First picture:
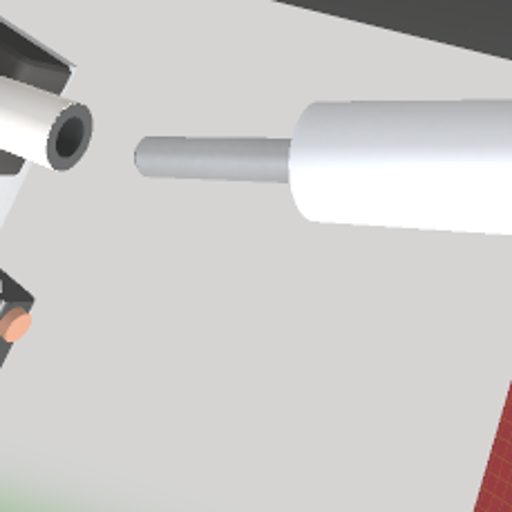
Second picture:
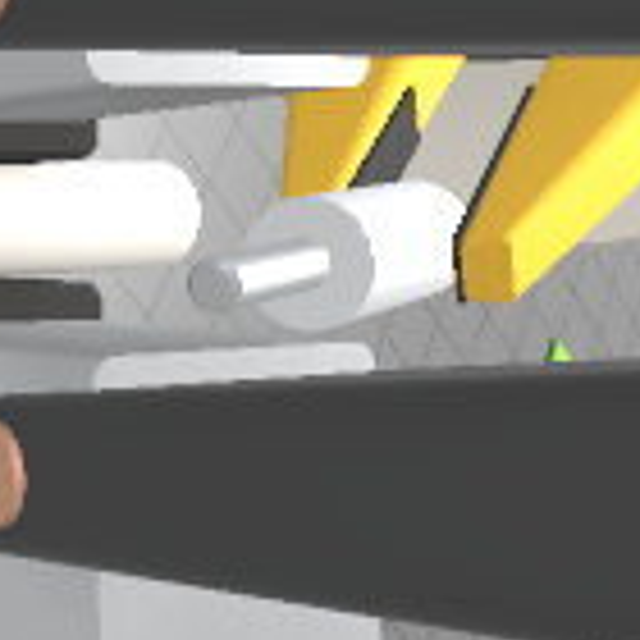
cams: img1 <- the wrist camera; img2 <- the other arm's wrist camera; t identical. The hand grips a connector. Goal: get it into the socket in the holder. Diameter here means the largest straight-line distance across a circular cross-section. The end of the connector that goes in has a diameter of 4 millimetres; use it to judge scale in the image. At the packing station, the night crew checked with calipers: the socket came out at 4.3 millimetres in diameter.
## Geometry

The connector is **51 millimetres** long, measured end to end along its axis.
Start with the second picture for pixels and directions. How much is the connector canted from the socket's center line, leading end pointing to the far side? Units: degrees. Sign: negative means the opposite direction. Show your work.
Leading end at (211, 286)
50 mm back along its center line: (433, 233)
If it were straight, that would be at (591, 253)
The difference has a component of 143.3 px to the far side
At about 10.52 px/mm, that's 143.3 / 10.52 = 13.6 mm
Its back end leans asin(13.6 / 50) = 16° that way, so its leading end points to the near side
Final answer: -16
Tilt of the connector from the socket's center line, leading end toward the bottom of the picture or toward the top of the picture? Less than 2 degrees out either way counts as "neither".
Down
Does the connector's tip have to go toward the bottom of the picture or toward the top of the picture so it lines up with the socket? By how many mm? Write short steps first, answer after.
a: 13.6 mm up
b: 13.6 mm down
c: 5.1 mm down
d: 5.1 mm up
Leading end at (211, 286), socket at (157, 214)
Gap along the axis ≈ 5.3 mm
Pushed straight in, it lands at (159, 290)
Its miss has a component of 76.6 px toward the bottom of the picture
Scale that way ≈ 14.89 px/mm
Offset = 76.6 / 14.89 = 5.1 mm
Final answer: d
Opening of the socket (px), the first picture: (69, 137)
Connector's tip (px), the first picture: (142, 156)
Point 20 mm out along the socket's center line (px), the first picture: (249, 203)
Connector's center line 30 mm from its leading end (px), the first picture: (463, 165)
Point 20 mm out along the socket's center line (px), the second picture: (340, 205)
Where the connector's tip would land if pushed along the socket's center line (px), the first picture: (99, 140)
